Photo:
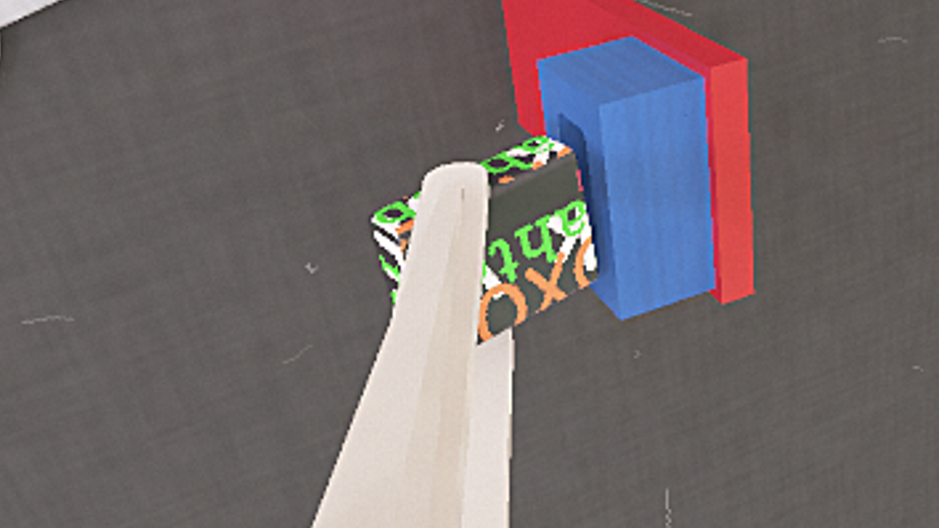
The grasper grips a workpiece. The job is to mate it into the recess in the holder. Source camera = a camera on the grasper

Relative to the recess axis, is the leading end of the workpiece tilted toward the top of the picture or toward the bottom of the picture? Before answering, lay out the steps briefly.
Leading end at (569, 207)
10 mm back along its center line: (520, 232)
If it were straight, that would be at (514, 224)
The difference has a component of 9.7 px toward the bottom of the picture
At about 6.12 px/mm, that's 9.7 / 6.12 = 1.6 mm
Its rear end leans asin(1.6 / 10) = 9° that way, so its leading end points toward the top of the picture
Answer: Up

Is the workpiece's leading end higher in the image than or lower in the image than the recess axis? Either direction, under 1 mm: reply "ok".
Lower

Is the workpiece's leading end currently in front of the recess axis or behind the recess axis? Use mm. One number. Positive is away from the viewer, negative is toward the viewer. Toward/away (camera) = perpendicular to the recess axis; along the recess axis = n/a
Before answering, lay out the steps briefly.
Leading end at (569, 207), recess at (578, 189)
Gap along the axis ≈ 4.3 mm
Pushed straight in, it lands at (592, 200)
Its miss has a component of 10.7 px toward the viewer
Scale that way ≈ 1.93 px/mm
Offset = 10.7 / 1.93 = 5.5 mm
Answer: -5.5

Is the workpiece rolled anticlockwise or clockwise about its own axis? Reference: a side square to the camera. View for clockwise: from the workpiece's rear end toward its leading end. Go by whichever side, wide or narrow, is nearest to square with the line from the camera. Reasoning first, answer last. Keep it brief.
Across its leading end, its midline runs from (557, 142) to (581, 268)
Square to the camera, that would run from (536, 142) to (602, 272)
So it's rolled about 32° clockwise
Answer: Clockwise

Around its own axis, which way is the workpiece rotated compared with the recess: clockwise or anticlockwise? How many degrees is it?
Anticlockwise, 1 degree

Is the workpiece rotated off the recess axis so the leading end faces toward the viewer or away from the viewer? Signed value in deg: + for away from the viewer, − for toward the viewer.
9
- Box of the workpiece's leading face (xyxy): [539, 134, 599, 278]
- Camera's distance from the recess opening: 19.0 cm
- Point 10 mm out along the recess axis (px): (524, 205)
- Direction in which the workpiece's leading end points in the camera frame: [0.80, -0.41, 0.43]
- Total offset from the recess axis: 6.1 mm
